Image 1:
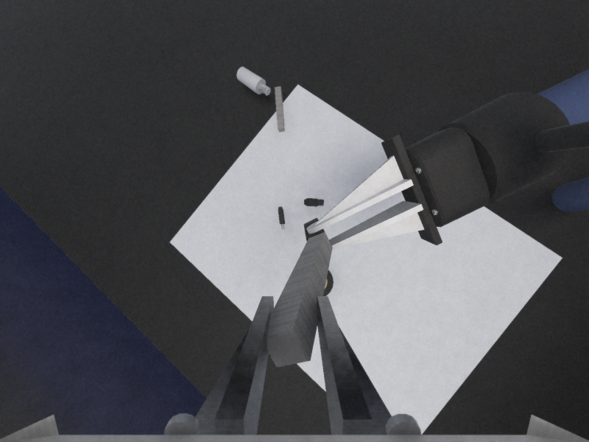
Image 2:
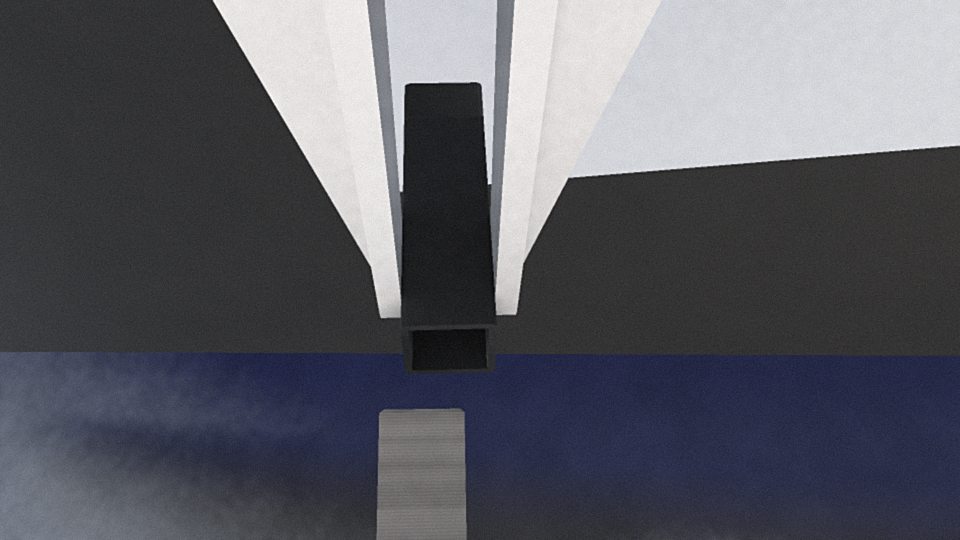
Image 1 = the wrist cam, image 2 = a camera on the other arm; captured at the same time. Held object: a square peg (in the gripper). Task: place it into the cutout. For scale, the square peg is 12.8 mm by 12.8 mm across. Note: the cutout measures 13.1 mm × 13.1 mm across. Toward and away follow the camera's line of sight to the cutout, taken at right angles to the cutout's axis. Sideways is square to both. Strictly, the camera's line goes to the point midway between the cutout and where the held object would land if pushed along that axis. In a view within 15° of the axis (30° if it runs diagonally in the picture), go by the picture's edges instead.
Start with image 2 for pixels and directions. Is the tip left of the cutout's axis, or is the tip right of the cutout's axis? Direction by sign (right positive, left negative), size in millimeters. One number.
-4.5
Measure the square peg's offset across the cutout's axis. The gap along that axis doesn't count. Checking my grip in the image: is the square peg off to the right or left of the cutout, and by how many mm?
Left, 4.5 mm
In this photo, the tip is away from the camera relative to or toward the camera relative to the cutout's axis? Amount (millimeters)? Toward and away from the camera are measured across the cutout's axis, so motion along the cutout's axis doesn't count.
1.6 mm toward
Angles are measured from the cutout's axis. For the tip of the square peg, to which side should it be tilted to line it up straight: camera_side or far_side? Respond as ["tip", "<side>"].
["tip", "far_side"]
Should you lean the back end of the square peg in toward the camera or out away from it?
toward
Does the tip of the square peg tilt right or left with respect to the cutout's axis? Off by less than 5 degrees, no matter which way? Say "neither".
neither
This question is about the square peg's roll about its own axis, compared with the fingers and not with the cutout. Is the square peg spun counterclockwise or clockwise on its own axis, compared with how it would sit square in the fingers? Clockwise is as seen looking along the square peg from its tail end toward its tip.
counterclockwise
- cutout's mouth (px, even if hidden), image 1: [319, 243]
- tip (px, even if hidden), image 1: [320, 242]
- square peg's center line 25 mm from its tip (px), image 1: [315, 257]
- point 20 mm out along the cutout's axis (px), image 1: [322, 251]
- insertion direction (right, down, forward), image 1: [0.00, -0.20, 0.98]
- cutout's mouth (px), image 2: [449, 350]
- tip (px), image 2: [422, 417]
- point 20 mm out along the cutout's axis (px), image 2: [452, 461]
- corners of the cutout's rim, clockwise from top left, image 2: [408, 330], [489, 328], [487, 368], [412, 370]
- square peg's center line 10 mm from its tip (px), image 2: [422, 481]
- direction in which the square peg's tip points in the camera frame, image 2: [-0.02, -0.93, 0.37]
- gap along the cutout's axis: 13.1 mm
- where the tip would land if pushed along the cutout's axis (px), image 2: [422, 345]
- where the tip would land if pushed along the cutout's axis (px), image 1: [318, 237]
